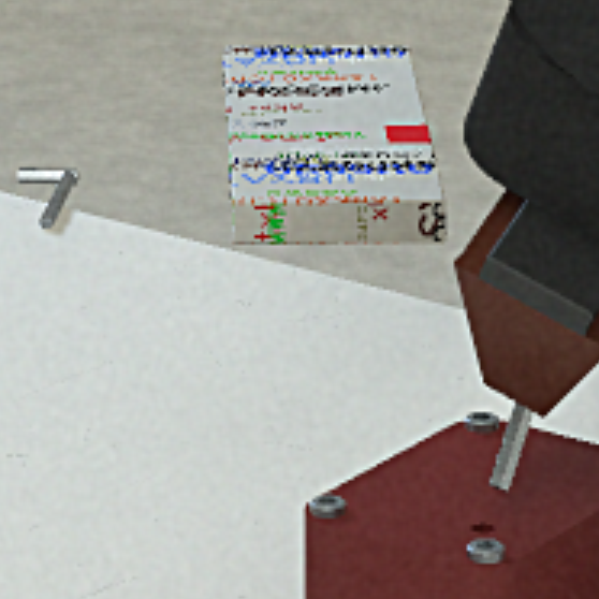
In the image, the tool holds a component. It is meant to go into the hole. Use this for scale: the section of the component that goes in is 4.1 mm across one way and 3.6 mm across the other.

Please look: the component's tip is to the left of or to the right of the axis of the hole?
Right
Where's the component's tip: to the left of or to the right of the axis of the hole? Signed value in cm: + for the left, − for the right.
-0.26
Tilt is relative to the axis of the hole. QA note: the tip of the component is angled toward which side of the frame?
Left
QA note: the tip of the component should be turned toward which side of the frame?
Right
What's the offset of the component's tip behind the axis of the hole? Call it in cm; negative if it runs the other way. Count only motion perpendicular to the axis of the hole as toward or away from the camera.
0.12
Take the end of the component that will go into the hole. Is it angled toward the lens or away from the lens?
Toward the lens
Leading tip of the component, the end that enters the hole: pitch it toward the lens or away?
Away
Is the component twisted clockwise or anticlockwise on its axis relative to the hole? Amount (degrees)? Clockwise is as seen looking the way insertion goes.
Hard to tell from this view: somewhere between 44° clockwise and 22° anticlockwise. A closer look or another angle would help.
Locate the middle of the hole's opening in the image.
[483, 528]
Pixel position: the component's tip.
[497, 488]
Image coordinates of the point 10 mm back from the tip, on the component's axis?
[515, 435]
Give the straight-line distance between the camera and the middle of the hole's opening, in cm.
69.7 cm
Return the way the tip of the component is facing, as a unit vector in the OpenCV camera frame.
[-0.33, 0.92, -0.21]
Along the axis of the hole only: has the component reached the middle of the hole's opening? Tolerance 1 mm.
No
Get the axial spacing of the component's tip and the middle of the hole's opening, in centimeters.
0.72 cm
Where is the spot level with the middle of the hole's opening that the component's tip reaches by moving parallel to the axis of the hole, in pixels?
[497, 526]
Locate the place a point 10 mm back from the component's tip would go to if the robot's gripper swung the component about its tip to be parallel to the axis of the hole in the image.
[498, 436]
